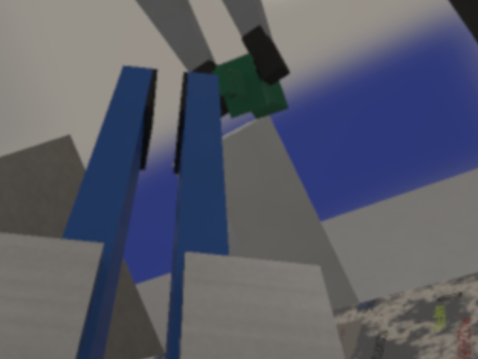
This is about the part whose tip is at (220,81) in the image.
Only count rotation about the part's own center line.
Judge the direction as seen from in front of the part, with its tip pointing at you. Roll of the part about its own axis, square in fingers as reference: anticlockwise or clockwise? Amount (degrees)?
Clockwise, 13°
